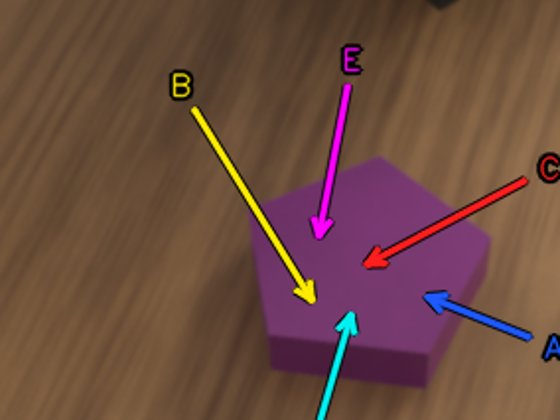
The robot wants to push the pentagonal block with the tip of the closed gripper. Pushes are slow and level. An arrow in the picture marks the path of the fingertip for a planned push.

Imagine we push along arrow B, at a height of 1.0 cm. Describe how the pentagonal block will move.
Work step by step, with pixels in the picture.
The push goes from (194, 109) to (311, 299).
In the picture, it goes mostly down.
The center of mass is at (363, 274). Projected to the push's height, it's at (363, 266).
The push's line passes left of the center of mass.
Pushing down, left of the center of mass, turns it counterclockwise.
Answer: It slides, and turns counterclockwise by about 35° (seen from above).
